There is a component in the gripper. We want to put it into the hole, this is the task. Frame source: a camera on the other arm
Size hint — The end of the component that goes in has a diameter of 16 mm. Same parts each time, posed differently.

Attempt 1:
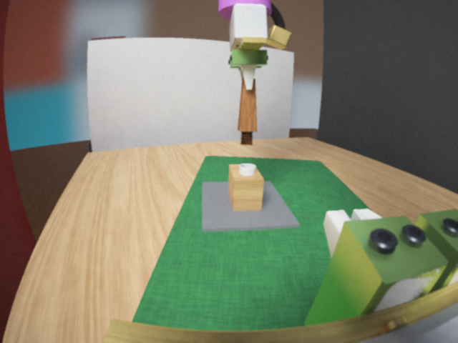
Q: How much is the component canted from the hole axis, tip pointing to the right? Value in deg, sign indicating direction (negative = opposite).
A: 1
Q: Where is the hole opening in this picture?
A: [247, 166]
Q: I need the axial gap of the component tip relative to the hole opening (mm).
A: 26.9 mm

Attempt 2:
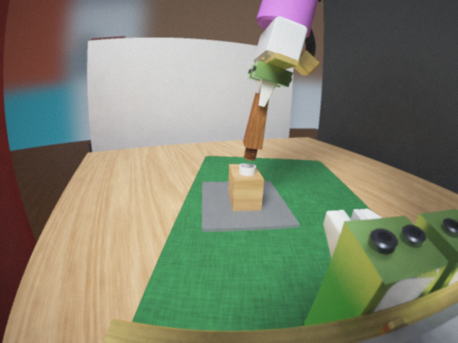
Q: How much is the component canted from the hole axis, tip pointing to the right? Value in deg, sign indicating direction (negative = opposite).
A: -8
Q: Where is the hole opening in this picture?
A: [247, 166]
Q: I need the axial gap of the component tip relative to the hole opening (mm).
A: 10.2 mm
